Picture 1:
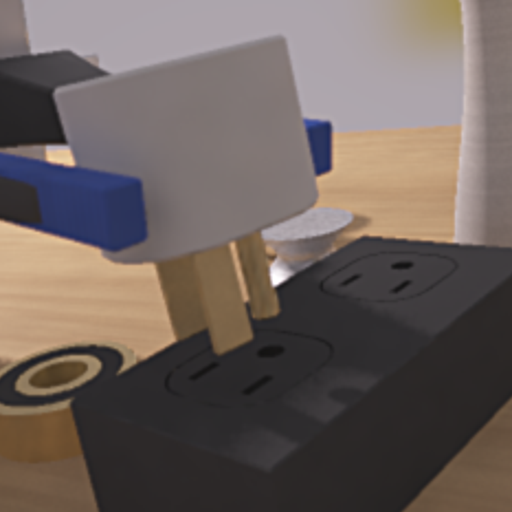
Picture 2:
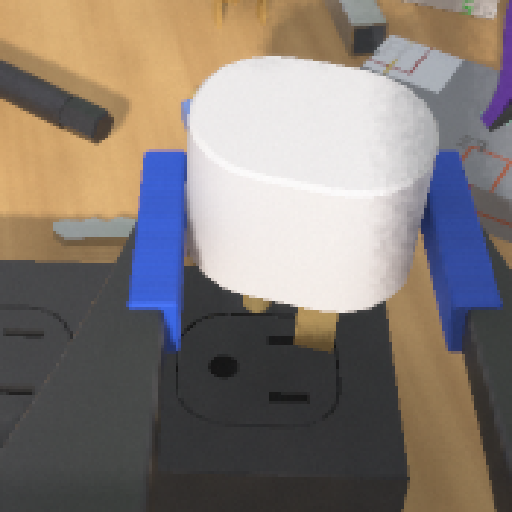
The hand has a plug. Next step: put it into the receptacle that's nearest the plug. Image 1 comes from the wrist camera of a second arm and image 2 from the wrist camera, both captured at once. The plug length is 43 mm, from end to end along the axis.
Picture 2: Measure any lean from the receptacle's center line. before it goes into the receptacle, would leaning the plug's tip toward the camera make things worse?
no
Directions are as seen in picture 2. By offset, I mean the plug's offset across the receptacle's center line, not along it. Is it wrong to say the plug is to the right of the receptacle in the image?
No
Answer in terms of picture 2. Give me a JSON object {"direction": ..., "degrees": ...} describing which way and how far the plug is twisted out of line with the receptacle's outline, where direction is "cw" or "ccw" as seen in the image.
{"direction": "cw", "degrees": 13}
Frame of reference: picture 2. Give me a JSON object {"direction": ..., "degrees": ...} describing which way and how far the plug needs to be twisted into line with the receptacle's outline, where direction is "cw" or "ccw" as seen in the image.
{"direction": "ccw", "degrees": 13}
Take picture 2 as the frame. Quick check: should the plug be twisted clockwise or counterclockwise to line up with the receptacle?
counterclockwise
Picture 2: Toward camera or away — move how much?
4.6 mm toward the camera.
